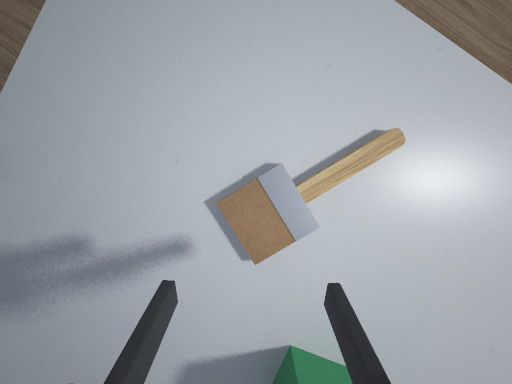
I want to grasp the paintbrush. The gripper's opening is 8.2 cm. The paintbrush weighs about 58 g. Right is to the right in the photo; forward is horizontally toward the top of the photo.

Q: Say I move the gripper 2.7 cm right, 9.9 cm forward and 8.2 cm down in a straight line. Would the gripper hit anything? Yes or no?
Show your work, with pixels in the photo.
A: Path of the gripper's tip: [251, 290] to [282, 136]
Height above the table: 8.9 cm to 0.7 cm
Nothing is in the way.
Answer: No
